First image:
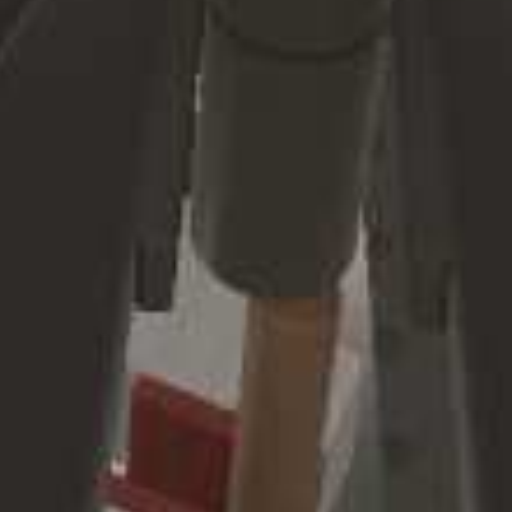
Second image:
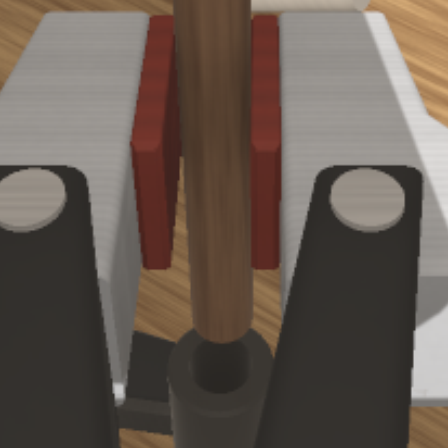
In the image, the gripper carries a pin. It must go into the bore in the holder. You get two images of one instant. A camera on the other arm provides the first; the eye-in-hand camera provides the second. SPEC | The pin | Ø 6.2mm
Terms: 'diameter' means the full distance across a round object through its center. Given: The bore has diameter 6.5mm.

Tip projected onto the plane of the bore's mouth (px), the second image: [223, 346]
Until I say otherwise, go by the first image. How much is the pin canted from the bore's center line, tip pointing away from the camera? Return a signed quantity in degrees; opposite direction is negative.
0
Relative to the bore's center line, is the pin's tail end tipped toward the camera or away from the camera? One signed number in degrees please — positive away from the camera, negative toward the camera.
0
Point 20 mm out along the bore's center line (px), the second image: [216, 232]
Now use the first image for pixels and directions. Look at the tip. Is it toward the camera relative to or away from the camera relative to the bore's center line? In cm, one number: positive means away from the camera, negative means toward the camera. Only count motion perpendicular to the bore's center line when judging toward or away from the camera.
0.0
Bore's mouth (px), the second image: [220, 364]
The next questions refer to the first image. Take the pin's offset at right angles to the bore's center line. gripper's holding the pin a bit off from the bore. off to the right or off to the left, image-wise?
to the right
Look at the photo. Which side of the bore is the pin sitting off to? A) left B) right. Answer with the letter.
B
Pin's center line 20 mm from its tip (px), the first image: [275, 468]
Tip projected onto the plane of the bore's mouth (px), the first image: [302, 242]
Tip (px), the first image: [296, 289]
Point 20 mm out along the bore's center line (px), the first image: [253, 419]
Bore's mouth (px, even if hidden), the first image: [273, 233]
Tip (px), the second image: [222, 318]
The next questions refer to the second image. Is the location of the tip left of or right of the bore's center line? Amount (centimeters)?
0.0 cm
